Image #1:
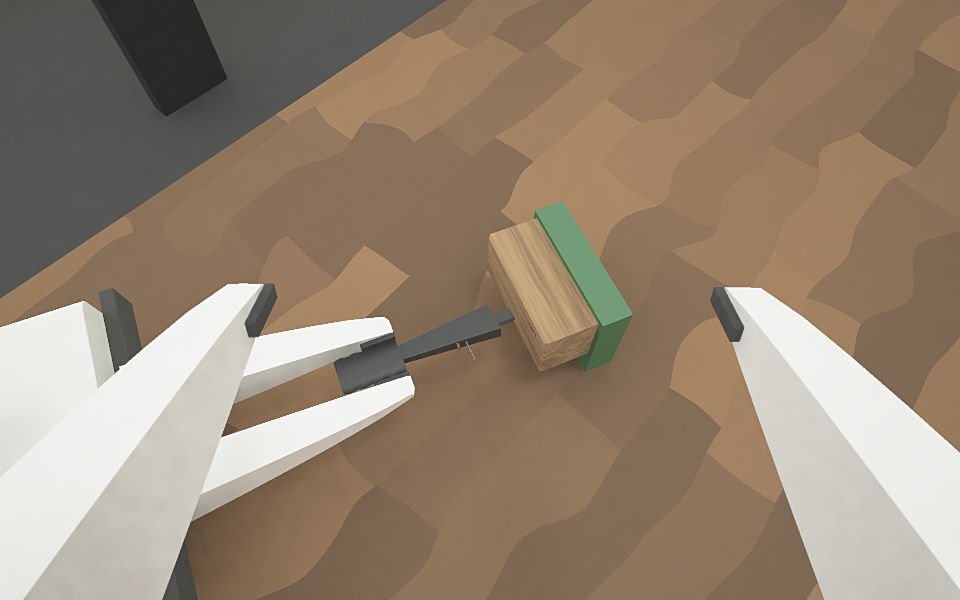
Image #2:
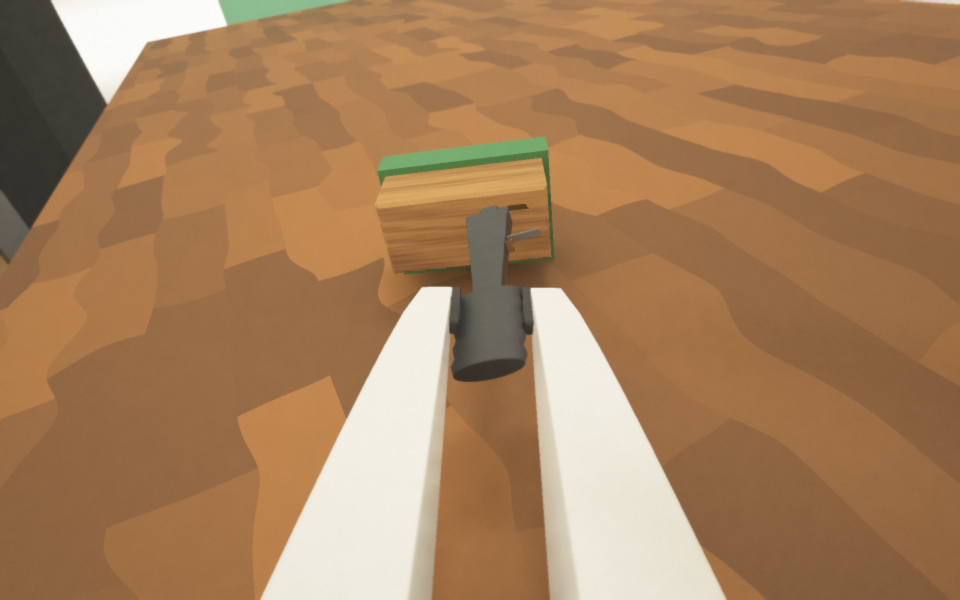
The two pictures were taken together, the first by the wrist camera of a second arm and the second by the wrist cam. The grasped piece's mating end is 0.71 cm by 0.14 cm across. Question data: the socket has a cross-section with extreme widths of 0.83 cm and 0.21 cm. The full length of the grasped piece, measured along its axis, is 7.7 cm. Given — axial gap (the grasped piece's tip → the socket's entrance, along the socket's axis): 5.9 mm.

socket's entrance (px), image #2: (516, 207)
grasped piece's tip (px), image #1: (512, 313)
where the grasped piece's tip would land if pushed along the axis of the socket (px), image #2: (489, 200)
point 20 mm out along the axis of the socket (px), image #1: (490, 346)
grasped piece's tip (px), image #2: (489, 208)
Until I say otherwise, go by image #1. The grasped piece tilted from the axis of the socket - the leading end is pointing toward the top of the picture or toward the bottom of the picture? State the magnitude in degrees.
0 deg
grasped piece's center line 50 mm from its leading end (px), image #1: (402, 354)
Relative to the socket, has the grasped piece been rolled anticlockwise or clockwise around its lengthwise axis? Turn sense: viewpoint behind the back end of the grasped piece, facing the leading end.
anticlockwise
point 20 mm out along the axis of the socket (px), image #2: (519, 236)
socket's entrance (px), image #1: (532, 330)
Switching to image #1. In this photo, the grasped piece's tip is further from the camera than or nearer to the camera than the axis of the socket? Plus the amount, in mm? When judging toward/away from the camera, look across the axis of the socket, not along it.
0 mm
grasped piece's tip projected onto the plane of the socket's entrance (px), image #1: (524, 308)
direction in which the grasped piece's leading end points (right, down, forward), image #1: [0.92, -0.34, 0.20]
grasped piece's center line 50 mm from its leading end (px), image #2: (488, 296)
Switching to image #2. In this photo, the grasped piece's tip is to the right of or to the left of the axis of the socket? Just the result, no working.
left
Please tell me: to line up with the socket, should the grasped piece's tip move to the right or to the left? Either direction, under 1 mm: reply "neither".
right
